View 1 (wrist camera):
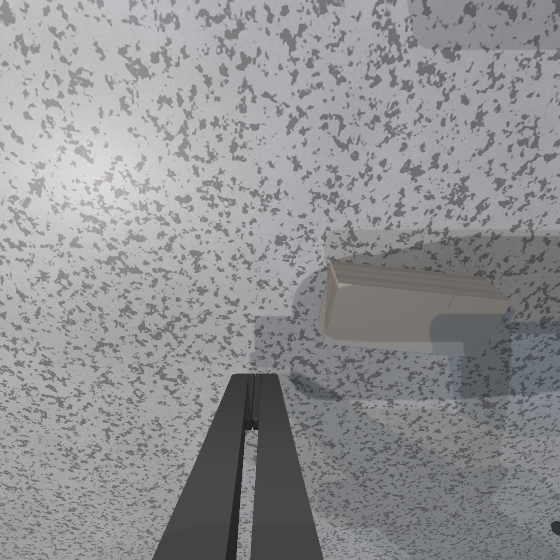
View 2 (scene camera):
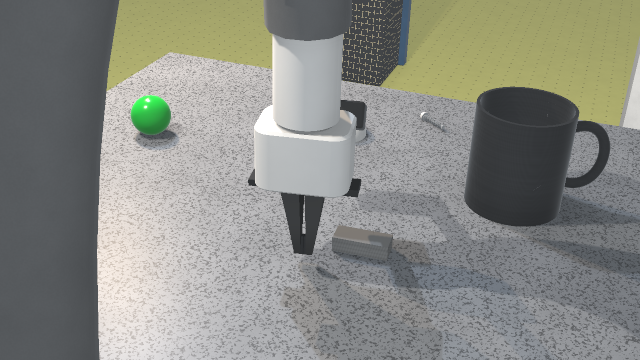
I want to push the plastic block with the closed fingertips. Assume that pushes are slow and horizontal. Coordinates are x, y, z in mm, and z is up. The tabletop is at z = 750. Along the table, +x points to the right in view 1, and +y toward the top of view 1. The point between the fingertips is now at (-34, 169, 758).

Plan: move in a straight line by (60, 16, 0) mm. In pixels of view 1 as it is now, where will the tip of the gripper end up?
(443, 339)

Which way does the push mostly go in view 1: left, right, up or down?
right

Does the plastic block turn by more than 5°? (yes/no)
yes
